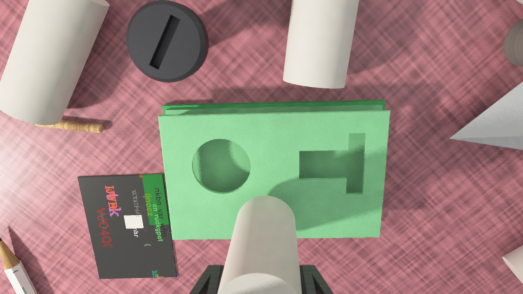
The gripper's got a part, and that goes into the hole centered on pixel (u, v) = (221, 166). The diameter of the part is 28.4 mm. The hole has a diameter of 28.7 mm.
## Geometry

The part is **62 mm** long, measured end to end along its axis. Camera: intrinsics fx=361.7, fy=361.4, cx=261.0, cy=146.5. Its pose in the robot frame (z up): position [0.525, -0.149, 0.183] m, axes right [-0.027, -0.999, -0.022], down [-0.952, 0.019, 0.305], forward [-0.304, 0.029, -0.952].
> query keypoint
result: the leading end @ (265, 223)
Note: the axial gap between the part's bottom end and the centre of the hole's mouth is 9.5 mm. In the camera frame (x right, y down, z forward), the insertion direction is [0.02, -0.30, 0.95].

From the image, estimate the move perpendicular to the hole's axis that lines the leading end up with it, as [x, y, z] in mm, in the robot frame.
[25.6, 21.2, 0.0]
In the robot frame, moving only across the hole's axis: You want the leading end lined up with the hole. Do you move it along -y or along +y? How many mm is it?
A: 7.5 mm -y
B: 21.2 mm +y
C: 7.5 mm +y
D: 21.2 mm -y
B
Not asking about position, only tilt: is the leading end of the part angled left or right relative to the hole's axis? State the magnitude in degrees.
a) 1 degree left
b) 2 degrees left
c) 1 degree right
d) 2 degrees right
d
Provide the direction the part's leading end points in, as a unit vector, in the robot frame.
[-0.05, -0.02, -1.00]
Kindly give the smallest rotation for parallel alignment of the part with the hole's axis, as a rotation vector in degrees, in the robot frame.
[1, -3, 0]
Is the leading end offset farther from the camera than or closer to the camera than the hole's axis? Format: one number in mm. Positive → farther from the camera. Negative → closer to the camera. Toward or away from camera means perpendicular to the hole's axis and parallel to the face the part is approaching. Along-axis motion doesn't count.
+21.2
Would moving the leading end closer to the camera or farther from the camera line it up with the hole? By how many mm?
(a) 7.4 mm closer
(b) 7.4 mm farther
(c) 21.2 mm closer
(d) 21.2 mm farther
c
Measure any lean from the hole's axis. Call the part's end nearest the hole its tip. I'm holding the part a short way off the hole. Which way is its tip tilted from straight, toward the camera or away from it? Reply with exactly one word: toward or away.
away
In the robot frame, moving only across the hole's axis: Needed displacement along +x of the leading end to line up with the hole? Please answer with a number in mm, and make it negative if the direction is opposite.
+25.6
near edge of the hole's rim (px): (225, 139)
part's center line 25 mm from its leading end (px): (263, 250)
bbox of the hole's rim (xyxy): [192, 138, 250, 193]
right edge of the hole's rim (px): (250, 171)
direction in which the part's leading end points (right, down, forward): [0.05, -0.26, 0.97]
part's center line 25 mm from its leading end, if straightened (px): (265, 253)
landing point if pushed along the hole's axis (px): (266, 213)
